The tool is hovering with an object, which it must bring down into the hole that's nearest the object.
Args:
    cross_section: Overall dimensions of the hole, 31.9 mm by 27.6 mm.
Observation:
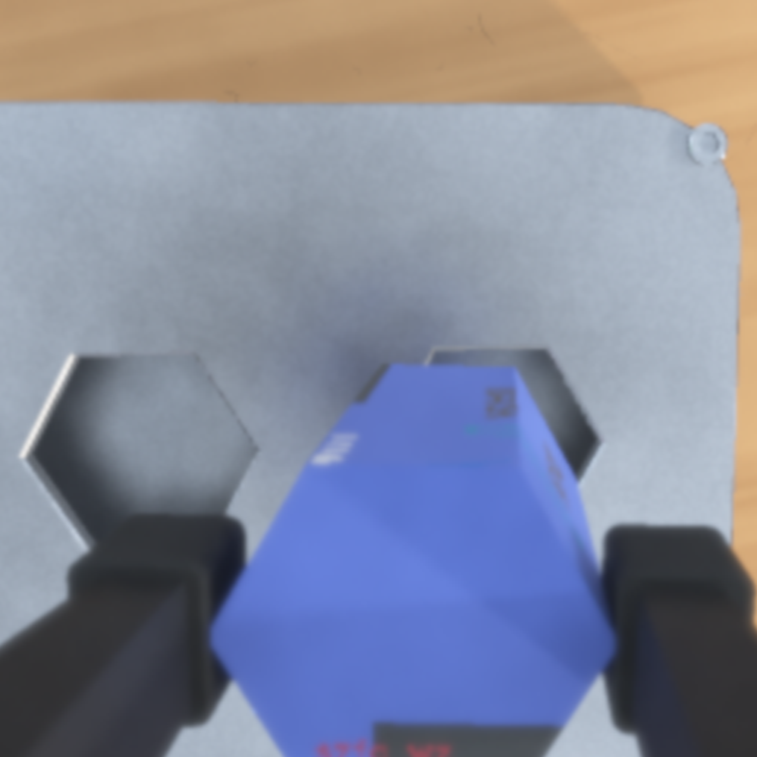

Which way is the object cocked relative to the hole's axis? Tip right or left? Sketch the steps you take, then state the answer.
Tip at (447, 478)
50 mm back along its center line: (421, 599)
If it were straight, that would be at (481, 576)
The difference has a component of 59.3 px left
At about 11.93 px/mm, that's 59.3 / 11.93 = 5.0 mm
Its back end leans asin(5.0 / 50) = 6° that way, so its tip points right
So: Right
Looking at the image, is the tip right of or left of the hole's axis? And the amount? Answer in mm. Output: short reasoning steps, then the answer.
Tip at (447, 478), hole at (493, 446)
Gap along the axis ≈ 30.2 mm
Pushed straight in, it lands at (435, 443)
Its miss has a component of 57.9 px left
Scale that way ≈ 6.96 px/mm
Offset = 57.9 / 6.96 = 8.3 mm
So: Left, 8.3 mm
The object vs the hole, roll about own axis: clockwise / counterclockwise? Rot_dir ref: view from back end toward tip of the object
Clockwise
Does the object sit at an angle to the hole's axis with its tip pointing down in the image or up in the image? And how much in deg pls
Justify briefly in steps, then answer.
Tip at (447, 478)
50 mm back along its center line: (421, 599)
If it were straight, that would be at (481, 576)
The difference has a component of 22.6 px down in the image
At about 11.57 px/mm, that's 22.6 / 11.57 = 2.0 mm
Its back end leans asin(2.0 / 50) = 2° that way, so its tip points up in the image
So: Up, 2 degrees
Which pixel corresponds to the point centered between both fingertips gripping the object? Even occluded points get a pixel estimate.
(424, 592)
